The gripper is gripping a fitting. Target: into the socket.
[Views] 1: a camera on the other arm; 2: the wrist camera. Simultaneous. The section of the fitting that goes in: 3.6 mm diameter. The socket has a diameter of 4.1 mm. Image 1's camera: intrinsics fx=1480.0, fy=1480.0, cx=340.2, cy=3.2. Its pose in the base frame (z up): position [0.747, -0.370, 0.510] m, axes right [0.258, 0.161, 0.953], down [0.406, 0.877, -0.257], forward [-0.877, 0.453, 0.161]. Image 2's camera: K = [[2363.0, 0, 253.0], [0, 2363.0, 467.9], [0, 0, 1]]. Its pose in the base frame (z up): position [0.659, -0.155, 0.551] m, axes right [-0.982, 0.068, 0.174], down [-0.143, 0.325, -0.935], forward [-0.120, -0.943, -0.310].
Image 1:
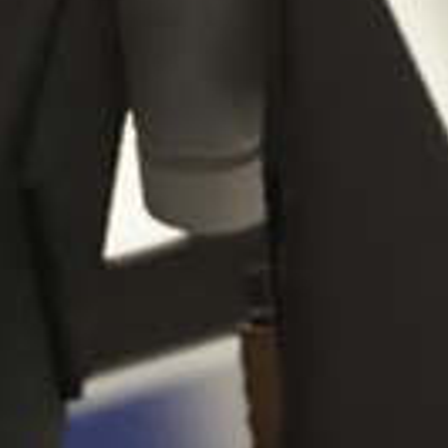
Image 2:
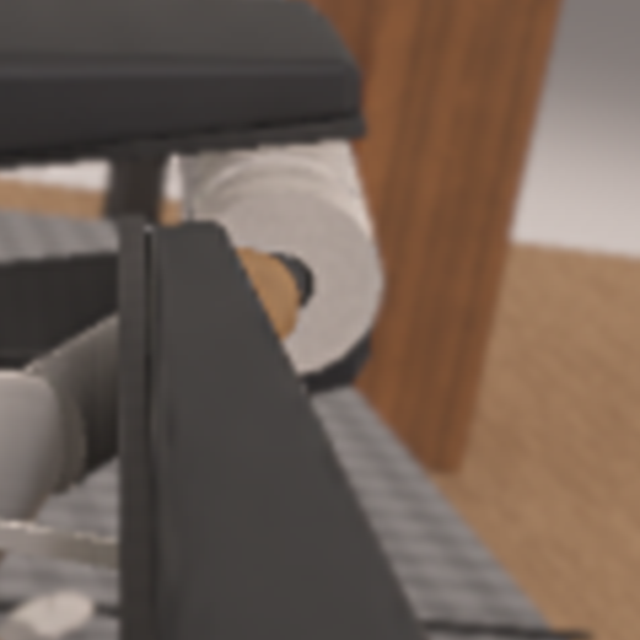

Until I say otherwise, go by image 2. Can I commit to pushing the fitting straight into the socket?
No. Swing the fitting's back end 28 deg to the right and 8 deg further from the camera, pivoting on its tip. Shift the fitting 4 mm further from the camera. Then guide it straight in.
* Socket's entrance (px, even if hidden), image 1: (214, 192)
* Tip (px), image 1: (263, 268)
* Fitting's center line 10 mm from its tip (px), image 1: (277, 383)
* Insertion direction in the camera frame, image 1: [-0.05, -0.90, -0.43]
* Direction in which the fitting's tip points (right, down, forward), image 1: [-0.13, -0.99, 0.06]
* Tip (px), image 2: (286, 277)
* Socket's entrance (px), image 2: (283, 285)
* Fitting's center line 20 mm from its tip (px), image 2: (123, 381)
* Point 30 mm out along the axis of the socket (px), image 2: (317, 493)
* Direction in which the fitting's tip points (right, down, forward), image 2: [0.45, -0.34, 0.83]
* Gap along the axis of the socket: 8 mm
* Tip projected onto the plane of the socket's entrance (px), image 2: (279, 231)
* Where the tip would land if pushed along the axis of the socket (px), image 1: (257, 190)
